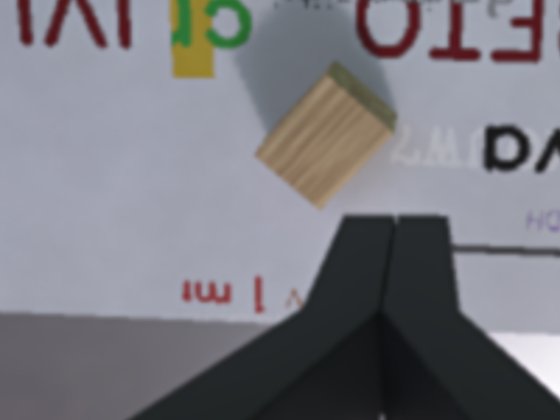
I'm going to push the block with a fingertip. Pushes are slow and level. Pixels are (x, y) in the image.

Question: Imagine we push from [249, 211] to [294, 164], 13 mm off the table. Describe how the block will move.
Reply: It slides along with almost no turn.
